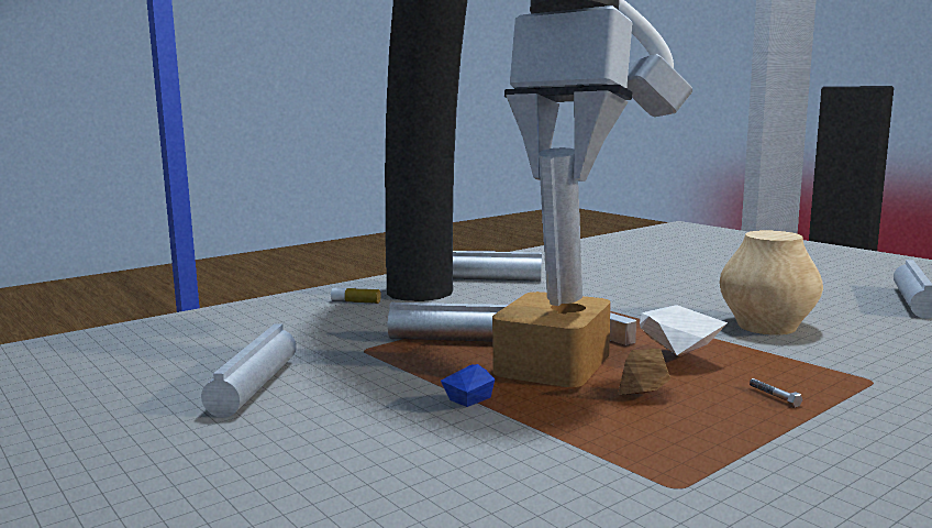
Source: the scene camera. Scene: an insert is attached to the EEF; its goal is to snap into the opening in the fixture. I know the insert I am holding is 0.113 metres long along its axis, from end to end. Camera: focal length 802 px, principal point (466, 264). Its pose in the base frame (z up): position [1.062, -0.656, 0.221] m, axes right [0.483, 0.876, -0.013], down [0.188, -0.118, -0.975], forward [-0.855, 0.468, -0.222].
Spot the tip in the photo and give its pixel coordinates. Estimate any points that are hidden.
(564, 295)

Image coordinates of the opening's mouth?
(568, 307)

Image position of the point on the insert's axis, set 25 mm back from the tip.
(563, 265)

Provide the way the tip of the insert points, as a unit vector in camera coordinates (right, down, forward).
[0.09, 0.92, 0.37]

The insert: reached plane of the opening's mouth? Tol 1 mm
No

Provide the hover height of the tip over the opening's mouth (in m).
0.0137 m

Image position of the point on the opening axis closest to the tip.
(568, 290)

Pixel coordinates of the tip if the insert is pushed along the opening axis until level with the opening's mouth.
(564, 313)

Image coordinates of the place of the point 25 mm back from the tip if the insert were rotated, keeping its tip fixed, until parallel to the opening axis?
(565, 264)

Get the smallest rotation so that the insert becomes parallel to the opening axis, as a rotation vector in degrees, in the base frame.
[-8, -6, 0]

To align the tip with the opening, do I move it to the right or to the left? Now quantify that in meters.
Right, 0.0028 m

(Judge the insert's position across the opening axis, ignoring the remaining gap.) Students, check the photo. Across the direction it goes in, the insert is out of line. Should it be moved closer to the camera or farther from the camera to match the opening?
Farther

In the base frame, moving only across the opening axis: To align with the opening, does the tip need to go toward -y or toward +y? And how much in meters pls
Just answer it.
+y, 0.0115 m

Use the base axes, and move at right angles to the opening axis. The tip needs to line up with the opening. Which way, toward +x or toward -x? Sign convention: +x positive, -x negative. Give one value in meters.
-0.0111

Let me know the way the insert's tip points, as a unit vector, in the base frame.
[-0.10, 0.15, -0.98]

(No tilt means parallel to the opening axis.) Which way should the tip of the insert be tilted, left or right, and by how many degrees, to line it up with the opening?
Left, 3 degrees

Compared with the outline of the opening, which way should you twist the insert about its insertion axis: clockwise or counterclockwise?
Twist it counterclockwise.

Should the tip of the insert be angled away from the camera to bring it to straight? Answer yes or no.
no

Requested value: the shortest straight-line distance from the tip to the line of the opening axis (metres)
0.0160 m
